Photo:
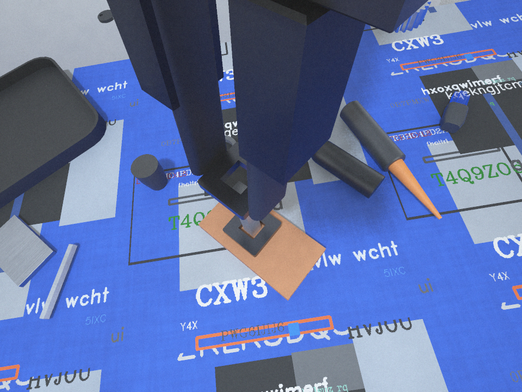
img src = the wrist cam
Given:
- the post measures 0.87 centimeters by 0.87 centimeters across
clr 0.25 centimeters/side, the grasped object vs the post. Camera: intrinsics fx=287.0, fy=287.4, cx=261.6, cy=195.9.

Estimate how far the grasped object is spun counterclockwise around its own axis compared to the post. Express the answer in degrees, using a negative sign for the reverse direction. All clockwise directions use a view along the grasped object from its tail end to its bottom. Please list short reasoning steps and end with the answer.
Across its bottom, its midline runs from [220, 203] to [260, 161]
Matched to the post, that would run from [220, 203] to [260, 161]
So it's rolled about 0°
=> 0
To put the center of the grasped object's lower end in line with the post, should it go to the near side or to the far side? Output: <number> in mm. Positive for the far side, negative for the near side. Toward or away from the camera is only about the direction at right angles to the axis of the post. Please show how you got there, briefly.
Bottom at [241, 181], post at [239, 190]
Gap along the axis ≈ 7.6 mm
Pushed straight on, it lands at [243, 188]
Its miss has a component of 1.0 px to the far side
Scale that way ≈ 1.68 px/mm
Offset = 1.0 / 1.68 = 0.6 mm
=> -0.6
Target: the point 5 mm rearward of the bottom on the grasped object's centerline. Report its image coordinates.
[239, 176]
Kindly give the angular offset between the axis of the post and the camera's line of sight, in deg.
28°
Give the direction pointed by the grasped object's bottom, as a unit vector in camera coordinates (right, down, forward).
[0.08, 0.43, 0.90]
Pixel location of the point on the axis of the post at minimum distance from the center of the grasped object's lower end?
[237, 184]
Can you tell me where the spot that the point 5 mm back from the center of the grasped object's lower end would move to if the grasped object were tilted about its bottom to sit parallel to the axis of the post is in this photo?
[239, 176]
